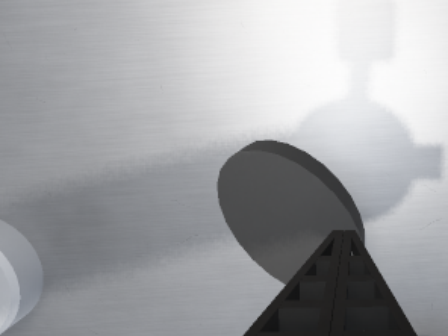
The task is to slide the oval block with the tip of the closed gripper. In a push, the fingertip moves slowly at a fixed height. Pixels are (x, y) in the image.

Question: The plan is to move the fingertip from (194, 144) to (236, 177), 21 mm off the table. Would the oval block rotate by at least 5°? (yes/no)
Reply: no
